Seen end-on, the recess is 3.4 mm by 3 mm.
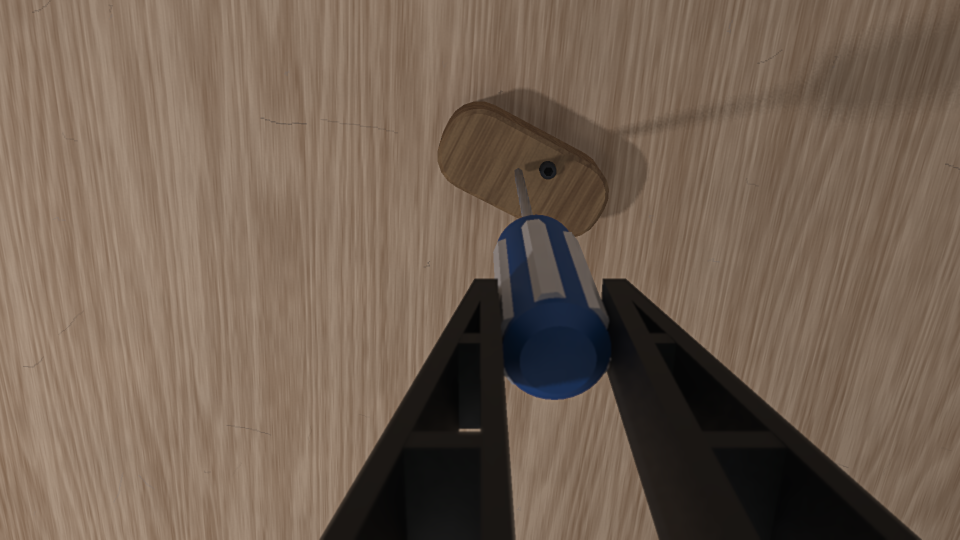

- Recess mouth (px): [548, 171]
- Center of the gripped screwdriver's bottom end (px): [518, 172]
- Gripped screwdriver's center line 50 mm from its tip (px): [527, 213]
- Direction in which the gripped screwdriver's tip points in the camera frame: [0.00, -0.36, 0.93]
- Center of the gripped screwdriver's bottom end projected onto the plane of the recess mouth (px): [518, 172]
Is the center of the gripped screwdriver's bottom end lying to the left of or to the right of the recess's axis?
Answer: Left
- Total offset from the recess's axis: 10.5 mm
